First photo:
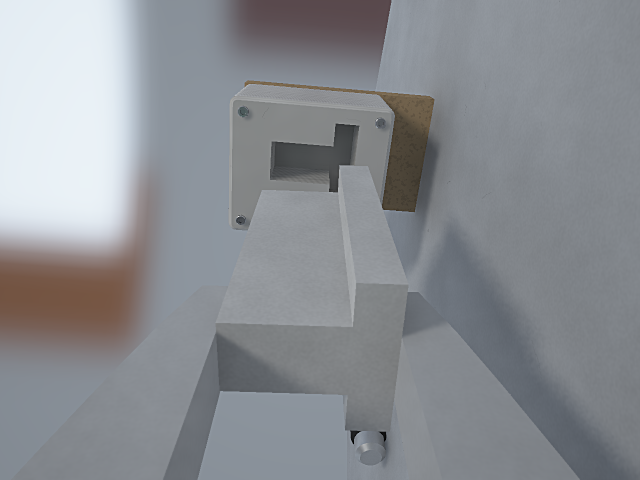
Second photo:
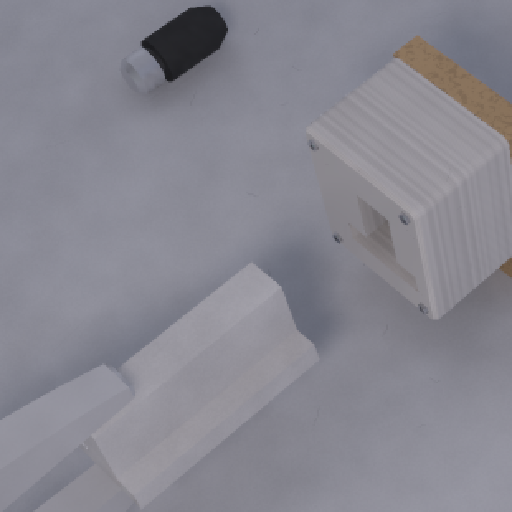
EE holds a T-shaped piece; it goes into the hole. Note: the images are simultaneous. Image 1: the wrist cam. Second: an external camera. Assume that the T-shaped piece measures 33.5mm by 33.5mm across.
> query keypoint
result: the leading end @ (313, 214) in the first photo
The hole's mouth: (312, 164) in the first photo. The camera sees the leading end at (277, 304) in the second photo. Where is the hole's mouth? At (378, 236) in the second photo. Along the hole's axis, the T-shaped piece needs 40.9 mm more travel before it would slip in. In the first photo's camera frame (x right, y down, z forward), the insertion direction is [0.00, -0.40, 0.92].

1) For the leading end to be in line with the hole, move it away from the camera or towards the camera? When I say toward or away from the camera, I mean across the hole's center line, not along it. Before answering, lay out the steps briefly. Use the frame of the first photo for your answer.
The first photo: leading end at (313, 214), hole at (312, 164)
The second photo: leading end at (277, 304), hole at (378, 236)
Let g be the gap along the axis, d the offset away from the first photo's camera, and s the offset to the right in the first photo
s ≈ 1.0 mm
In the first photo it looks 16.1 mm out along the axis: 0.26 g + 0.97 d - 0.01 s = 16.1
In the second photo it looks 40.1 mm out along the axis: 0.95 g + 0.18 d + 0.26 s = 40.1
Solving: g = 40.9 mm, d = 5.7 mm
Answer: towards

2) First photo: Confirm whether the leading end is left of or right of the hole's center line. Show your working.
Leading end at (313, 214), hole at (312, 164)
Gap along the axis ≈ 40.9 mm
Pushed straight in, it lands at (314, 177)
Its miss has a component of 2.4 px right
Scale that way ≈ 2.48 px/mm
Offset = 2.4 / 2.48 = 1.0 mm
Answer: right

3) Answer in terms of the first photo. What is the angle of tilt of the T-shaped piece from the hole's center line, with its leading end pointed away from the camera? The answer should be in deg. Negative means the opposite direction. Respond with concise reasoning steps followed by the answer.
Leading end at (313, 214)
50 mm back along its center line: (310, 290)
If it were straight, that would be at (310, 290)
The difference has a component of 0.0 px towards the camera
At about 3.72 px/mm, that's 0.0 / 3.72 = 0.0 mm
Its back end leans asin(0.0 / 50) = 0° that way
Answer: 0

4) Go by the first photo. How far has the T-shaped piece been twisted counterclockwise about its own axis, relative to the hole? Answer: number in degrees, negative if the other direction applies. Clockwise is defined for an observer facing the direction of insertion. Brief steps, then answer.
Across its leading end, its midline runs from (262, 212) to (364, 215)
Matched to the hole, that would run from (262, 210) to (363, 218)
So it's rolled about 3° counterclockwise
Answer: +3

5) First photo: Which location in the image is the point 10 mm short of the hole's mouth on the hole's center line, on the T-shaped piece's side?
(312, 171)

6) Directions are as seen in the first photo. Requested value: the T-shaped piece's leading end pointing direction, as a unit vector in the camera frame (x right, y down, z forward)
[0.00, -0.40, 0.92]

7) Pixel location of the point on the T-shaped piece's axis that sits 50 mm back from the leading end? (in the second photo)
(159, 400)

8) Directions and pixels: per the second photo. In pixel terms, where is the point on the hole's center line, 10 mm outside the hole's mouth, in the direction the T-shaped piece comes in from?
(356, 254)

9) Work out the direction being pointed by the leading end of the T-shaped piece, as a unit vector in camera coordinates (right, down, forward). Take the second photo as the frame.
[0.70, -0.60, 0.38]

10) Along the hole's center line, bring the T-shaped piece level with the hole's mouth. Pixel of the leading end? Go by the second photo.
(368, 229)

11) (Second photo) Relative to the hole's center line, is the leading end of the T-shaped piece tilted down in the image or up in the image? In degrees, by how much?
0 degrees

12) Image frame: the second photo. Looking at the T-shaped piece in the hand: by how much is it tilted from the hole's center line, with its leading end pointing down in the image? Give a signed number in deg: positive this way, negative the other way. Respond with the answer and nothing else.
0
